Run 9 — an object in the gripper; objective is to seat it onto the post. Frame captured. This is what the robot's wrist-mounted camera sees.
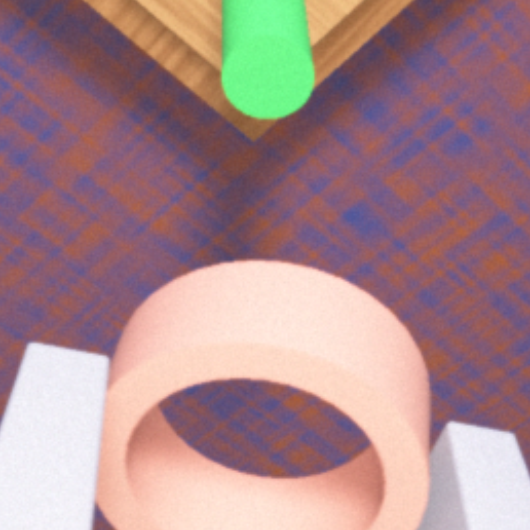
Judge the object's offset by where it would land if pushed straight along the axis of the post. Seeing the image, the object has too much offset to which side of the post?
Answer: The left
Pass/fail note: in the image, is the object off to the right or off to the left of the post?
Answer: Off to the left
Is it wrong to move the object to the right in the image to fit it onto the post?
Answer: No
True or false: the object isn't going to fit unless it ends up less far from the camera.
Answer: True
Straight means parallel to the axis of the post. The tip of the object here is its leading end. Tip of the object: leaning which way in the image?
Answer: Right
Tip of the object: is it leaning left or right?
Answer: Right.
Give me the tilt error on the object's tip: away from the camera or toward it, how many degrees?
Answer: Away from the camera, 4.6°
